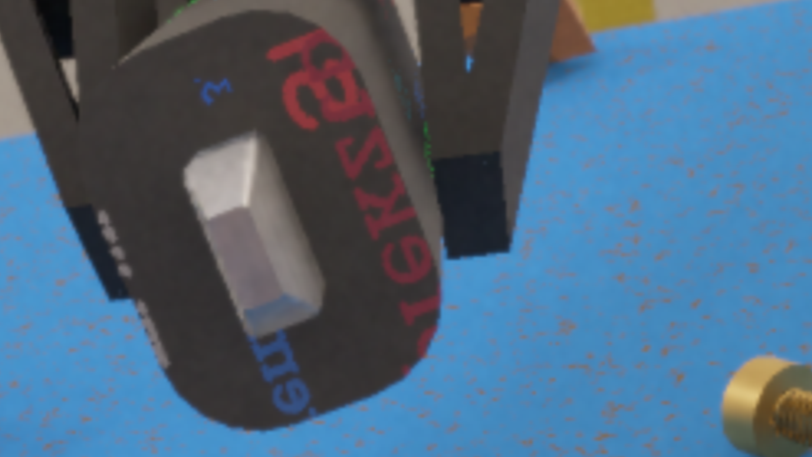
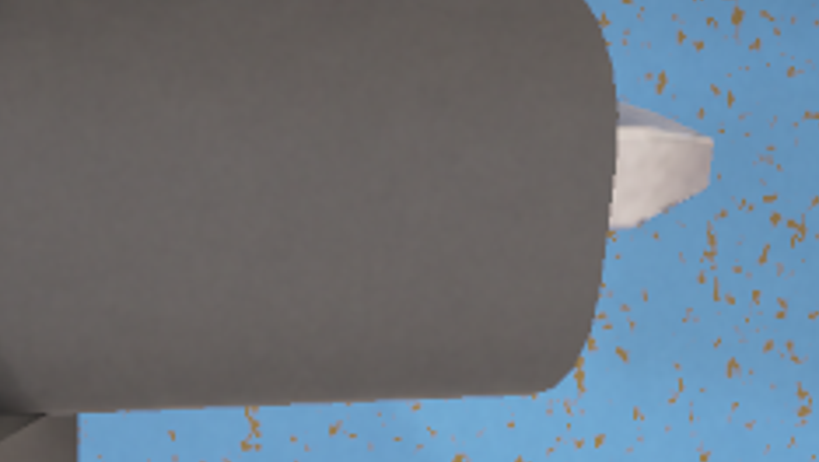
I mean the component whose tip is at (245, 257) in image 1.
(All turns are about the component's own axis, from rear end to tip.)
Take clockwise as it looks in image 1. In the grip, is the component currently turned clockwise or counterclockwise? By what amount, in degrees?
Counterclockwise, 14.3°
